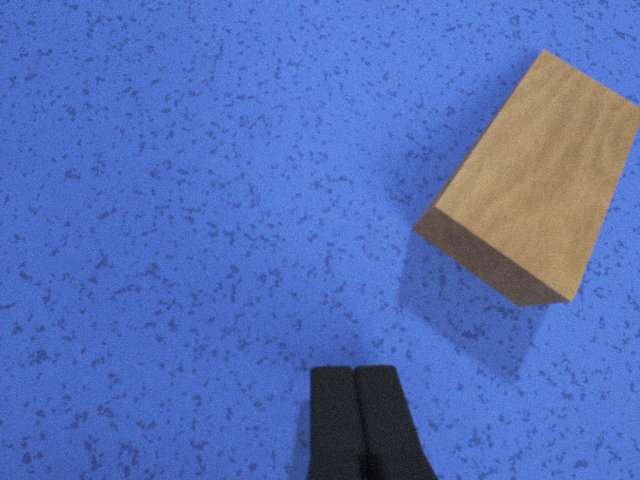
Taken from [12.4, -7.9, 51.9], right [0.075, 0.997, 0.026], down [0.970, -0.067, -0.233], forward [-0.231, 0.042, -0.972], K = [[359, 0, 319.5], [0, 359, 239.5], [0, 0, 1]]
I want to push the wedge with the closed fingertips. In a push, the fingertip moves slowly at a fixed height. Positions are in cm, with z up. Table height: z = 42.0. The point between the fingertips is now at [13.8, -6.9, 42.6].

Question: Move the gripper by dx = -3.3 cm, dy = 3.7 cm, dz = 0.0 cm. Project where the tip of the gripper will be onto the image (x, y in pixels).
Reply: [478, 238]

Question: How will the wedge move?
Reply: It slides along with almost no turn.
